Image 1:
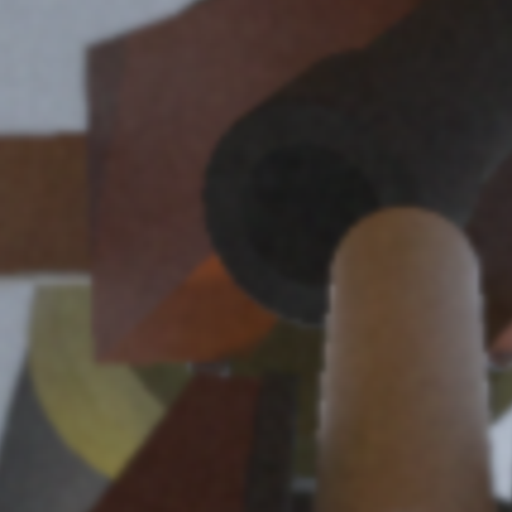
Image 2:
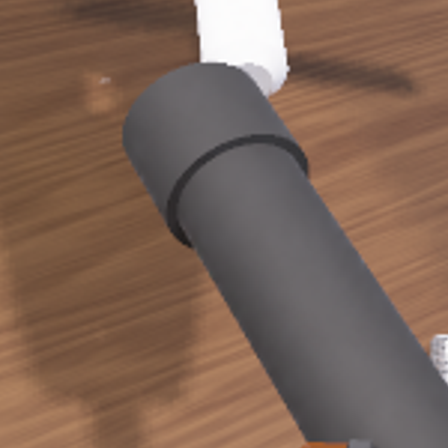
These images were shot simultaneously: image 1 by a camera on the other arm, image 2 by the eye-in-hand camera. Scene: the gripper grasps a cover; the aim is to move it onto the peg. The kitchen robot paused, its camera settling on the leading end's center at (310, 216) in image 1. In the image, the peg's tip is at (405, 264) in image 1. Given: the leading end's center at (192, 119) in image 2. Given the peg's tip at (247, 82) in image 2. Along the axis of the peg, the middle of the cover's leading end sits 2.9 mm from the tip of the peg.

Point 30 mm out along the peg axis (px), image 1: (405, 92)
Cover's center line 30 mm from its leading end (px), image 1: (468, 73)
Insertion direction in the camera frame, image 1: [-0.03, 0.29, -0.96]
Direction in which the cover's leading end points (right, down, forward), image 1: [-0.35, 0.25, -0.90]
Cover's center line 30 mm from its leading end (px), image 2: (335, 347)
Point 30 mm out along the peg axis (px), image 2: (279, 332)
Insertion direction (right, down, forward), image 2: [-0.21, -0.74, 0.64]
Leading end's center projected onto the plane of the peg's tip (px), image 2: (190, 98)
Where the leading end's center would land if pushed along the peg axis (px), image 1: (308, 235)
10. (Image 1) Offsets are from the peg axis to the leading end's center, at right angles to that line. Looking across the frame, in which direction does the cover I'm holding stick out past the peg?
To the left.
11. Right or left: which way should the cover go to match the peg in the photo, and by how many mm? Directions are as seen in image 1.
Right, 5.4 mm
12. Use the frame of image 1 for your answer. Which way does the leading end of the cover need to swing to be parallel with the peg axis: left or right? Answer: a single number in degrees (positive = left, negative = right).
-19
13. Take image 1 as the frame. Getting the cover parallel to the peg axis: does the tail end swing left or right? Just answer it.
Left
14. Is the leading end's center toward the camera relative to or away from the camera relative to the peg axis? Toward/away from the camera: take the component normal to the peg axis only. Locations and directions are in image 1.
Toward
